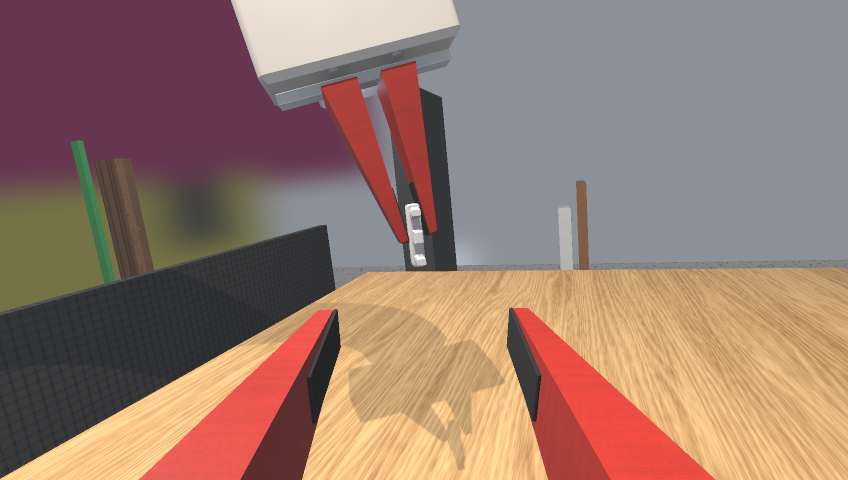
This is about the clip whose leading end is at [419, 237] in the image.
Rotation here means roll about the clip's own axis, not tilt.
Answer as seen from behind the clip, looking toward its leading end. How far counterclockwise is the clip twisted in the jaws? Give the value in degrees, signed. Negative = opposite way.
12
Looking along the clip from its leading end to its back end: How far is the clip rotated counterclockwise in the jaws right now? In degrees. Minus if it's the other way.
-12
